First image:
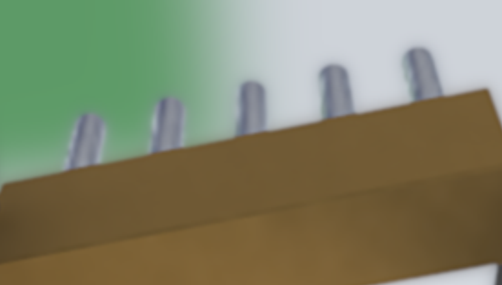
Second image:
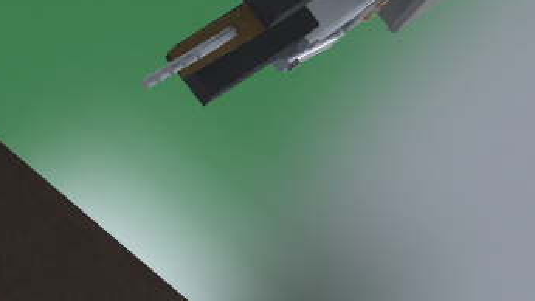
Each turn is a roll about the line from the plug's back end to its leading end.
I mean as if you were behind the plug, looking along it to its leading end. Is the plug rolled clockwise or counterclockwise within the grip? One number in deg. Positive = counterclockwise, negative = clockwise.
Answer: 12.5
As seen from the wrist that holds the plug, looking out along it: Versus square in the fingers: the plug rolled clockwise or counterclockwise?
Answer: counterclockwise
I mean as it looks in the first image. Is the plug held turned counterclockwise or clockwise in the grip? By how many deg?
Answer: counterclockwise, 12.5°
